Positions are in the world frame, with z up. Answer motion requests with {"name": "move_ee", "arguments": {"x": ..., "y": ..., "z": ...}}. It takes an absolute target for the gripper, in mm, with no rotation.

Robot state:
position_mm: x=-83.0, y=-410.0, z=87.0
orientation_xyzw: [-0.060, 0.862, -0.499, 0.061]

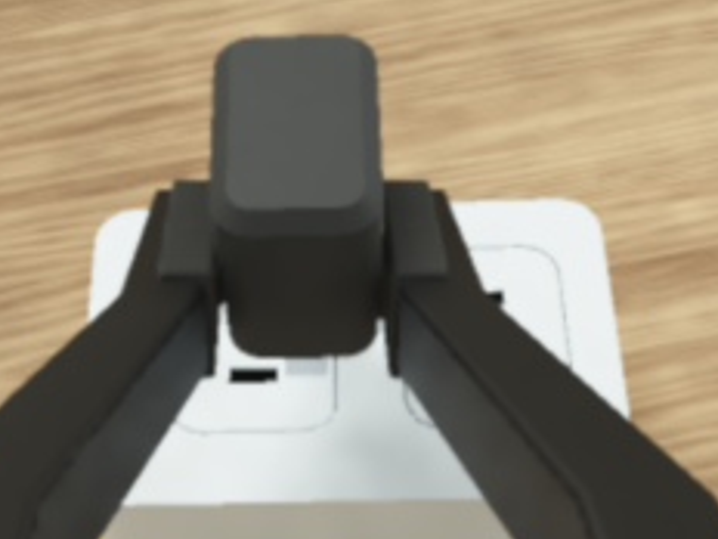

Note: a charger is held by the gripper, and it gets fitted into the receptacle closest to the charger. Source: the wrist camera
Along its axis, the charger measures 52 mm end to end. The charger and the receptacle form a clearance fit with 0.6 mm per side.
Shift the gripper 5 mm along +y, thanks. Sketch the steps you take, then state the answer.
Now at x=-83.0, y=-410.0, z=87.0
Move by x=0.0, y=5.0, z=0.0
x: -83.0 + 0.0 = -83.0
y: -410.0 + 5.0 = -405.0
z: 87.0 + 0.0 = 87.0
Final answer: {"name": "move_ee", "arguments": {"x": -83.0, "y": -405.0, "z": 87.0}}
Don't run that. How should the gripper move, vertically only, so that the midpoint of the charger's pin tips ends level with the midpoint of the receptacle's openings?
{"name": "move_ee", "arguments": {"x": -83.0, "y": -410.0, "z": 77.6}}
